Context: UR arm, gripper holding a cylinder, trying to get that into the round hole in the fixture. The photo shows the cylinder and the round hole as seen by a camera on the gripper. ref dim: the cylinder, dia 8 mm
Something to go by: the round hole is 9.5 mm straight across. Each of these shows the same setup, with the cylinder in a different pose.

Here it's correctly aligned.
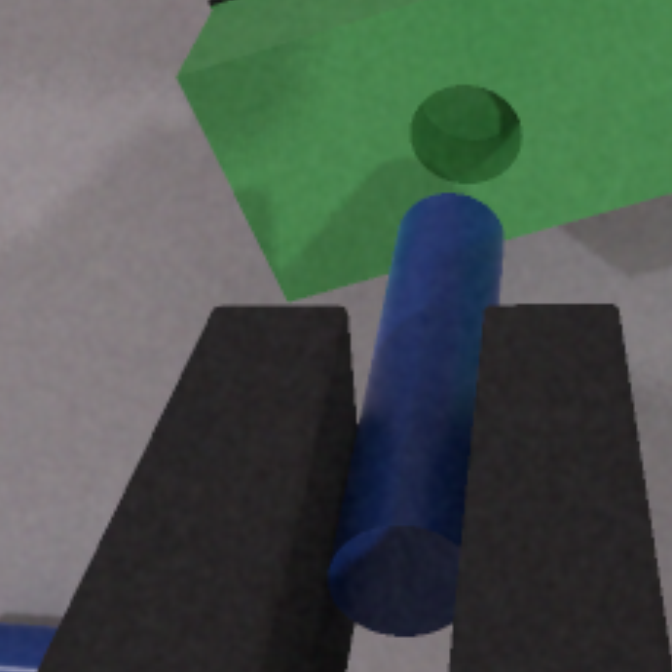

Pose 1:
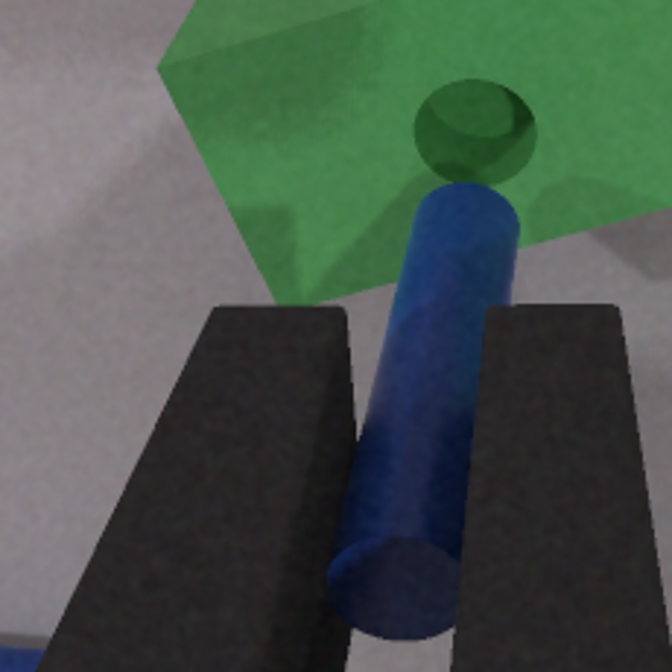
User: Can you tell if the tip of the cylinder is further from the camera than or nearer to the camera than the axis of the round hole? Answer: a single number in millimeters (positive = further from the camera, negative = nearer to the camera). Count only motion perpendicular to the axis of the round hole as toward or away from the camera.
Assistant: 4.6
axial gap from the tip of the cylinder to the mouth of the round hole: 6.1 mm

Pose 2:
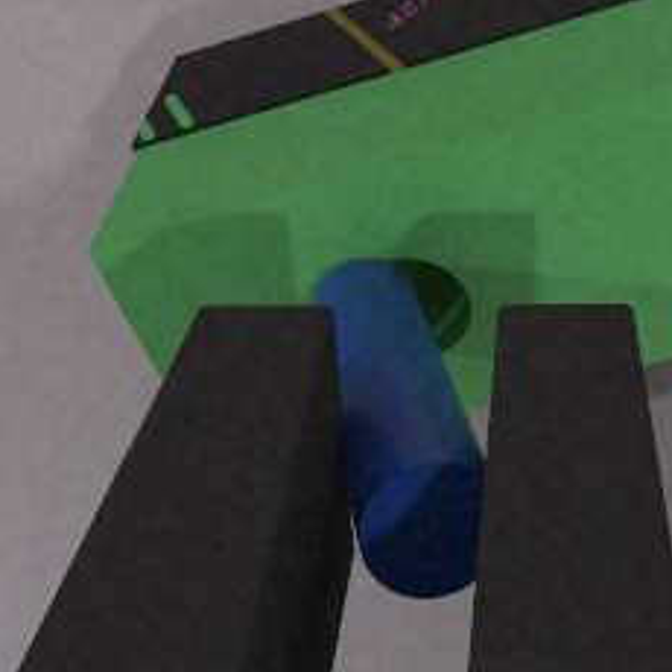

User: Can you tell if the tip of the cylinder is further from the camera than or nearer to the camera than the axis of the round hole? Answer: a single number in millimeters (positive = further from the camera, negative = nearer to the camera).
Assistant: -0.6
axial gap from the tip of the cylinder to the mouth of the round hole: 1.6 mm

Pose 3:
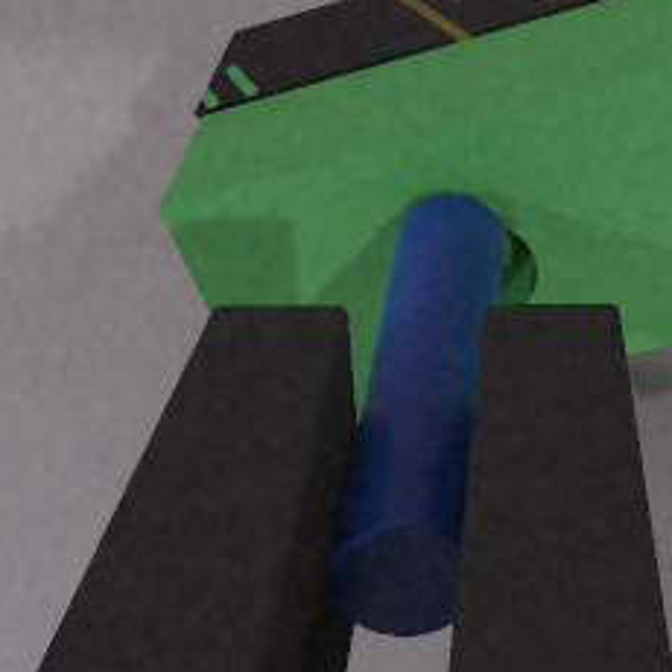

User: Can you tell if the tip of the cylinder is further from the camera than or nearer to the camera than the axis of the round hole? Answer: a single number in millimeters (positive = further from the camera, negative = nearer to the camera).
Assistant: -3.9
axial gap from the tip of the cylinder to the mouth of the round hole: 1.7 mm

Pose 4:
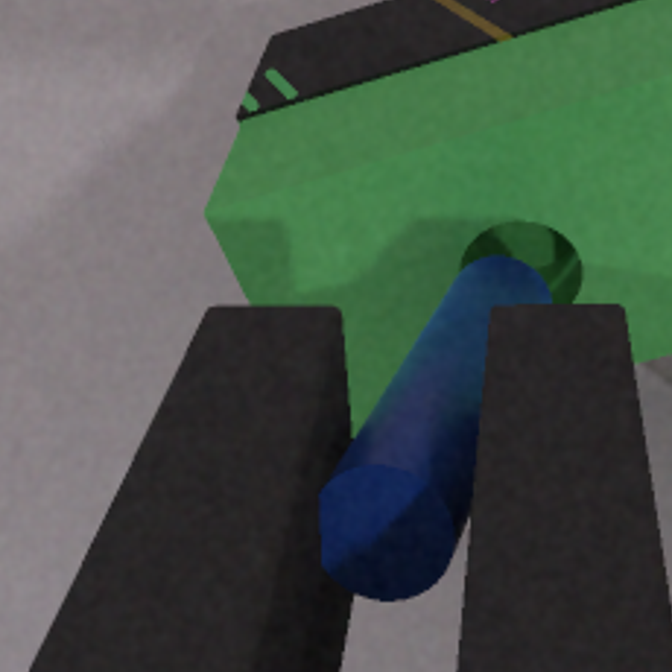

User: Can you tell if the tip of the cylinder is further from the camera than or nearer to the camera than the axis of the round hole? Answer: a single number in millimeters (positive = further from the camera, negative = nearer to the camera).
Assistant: 1.4
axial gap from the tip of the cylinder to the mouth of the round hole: 2.4 mm

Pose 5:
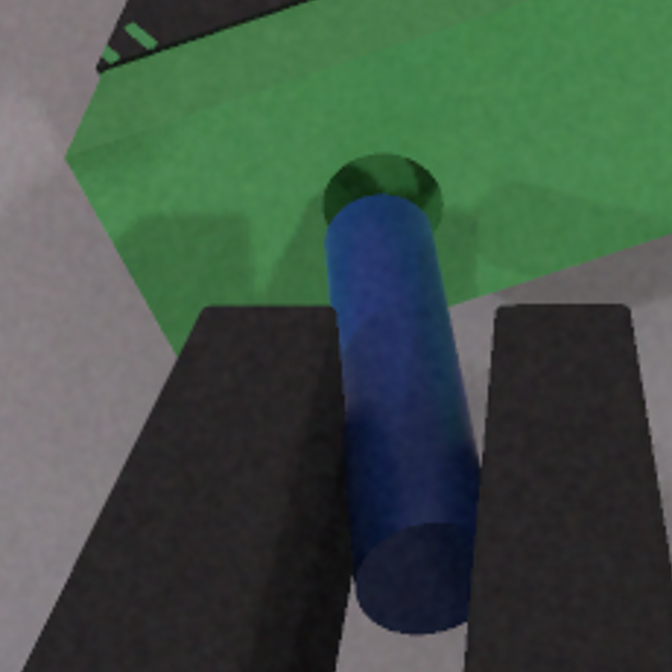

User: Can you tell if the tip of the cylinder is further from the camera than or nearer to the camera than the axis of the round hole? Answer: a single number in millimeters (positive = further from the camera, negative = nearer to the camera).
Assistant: -1.3
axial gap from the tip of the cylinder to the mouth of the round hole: 7.4 mm

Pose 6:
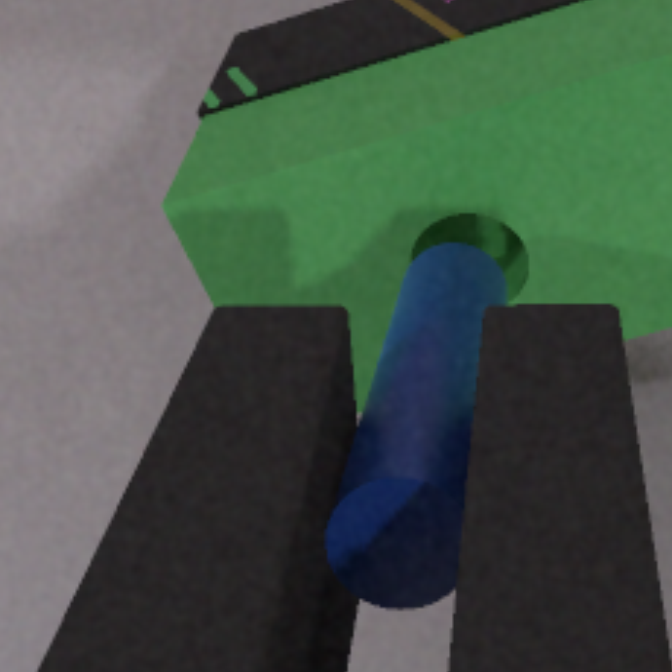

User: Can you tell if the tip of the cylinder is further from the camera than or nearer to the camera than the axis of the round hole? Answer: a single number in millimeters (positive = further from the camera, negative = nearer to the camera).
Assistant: -1.1
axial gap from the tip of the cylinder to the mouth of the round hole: 5.8 mm

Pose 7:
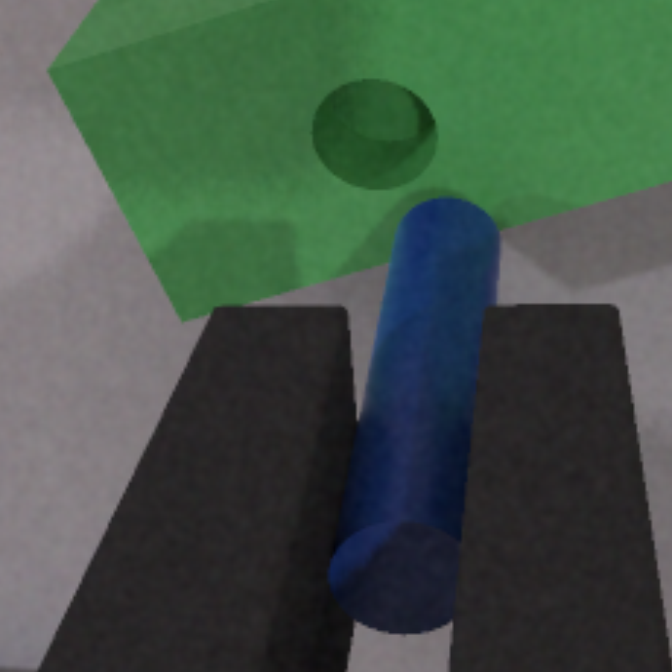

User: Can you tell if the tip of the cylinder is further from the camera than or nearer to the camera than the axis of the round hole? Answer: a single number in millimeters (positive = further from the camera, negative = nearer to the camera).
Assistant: 5.6
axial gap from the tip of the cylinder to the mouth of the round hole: 4.4 mm
